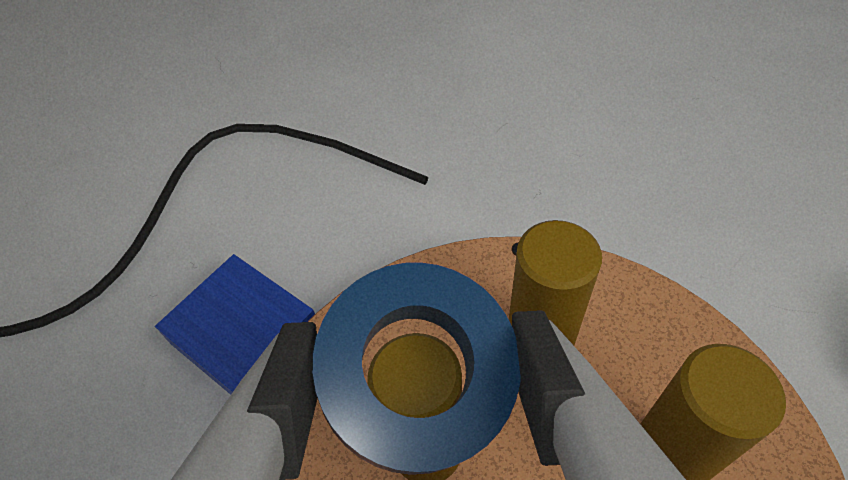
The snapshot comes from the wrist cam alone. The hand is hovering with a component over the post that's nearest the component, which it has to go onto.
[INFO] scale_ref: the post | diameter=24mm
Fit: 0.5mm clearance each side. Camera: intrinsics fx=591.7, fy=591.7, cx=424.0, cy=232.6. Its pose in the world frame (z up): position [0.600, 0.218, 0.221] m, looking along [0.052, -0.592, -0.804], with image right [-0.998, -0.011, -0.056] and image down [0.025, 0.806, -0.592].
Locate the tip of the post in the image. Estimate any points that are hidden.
(414, 373)
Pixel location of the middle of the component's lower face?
(413, 369)
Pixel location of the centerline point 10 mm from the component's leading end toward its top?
(418, 360)
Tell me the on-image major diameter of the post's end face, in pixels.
84 px
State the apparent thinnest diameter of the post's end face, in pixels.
78 px
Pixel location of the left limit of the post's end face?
(372, 381)
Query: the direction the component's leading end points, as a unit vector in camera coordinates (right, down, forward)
[-0.11, 0.42, 0.90]
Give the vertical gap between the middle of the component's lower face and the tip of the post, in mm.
8.0 mm
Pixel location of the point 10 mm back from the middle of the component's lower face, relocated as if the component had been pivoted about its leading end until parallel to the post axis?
(410, 351)
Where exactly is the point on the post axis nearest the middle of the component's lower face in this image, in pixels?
(411, 360)
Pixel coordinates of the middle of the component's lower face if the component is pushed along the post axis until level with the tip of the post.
(416, 382)
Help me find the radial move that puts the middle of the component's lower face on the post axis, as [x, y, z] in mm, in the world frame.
[0.6, -2.4, 0.0]
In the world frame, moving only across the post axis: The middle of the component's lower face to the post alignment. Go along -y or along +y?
-y
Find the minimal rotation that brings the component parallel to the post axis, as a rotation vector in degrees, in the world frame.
[11, 10, 0]
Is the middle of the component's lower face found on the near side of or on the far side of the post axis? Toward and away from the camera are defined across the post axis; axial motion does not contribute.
near side
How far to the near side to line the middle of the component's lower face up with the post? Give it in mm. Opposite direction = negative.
-2.5
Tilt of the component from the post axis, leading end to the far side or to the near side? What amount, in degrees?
far side, 13°
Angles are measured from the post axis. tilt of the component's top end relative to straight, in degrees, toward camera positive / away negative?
+13°
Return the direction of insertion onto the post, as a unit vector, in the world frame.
[0.00, 0.00, -1.00]
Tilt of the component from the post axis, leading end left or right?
left
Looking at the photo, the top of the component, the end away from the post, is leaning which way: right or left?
right
